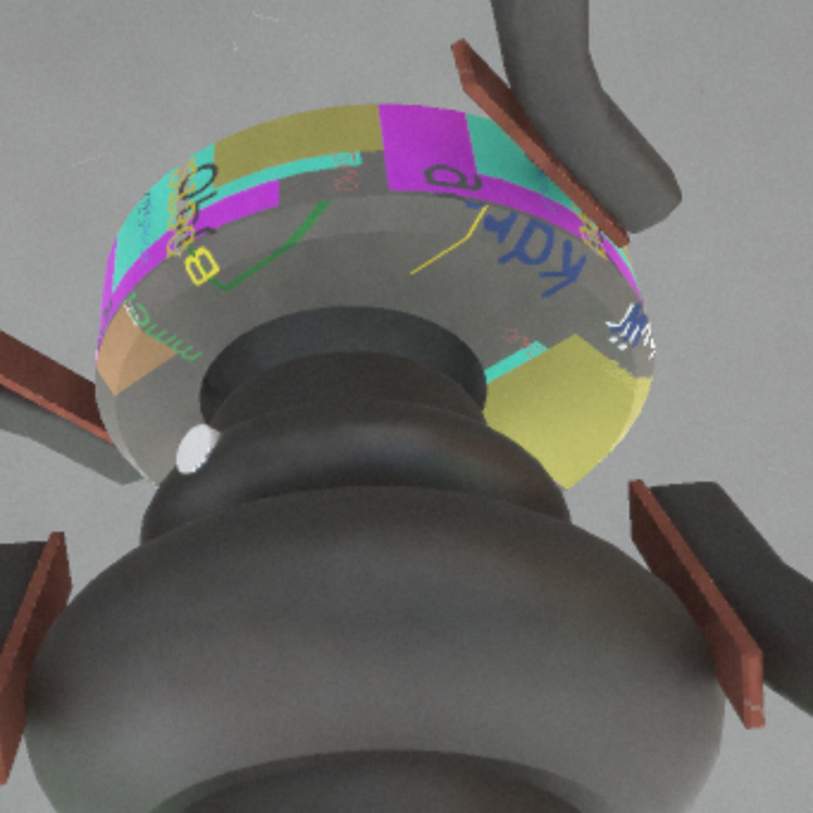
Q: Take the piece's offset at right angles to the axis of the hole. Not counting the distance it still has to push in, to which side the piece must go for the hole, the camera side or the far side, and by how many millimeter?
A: To the far side, 5.5 mm.
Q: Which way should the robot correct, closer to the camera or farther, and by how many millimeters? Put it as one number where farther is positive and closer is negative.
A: +5.5 mm
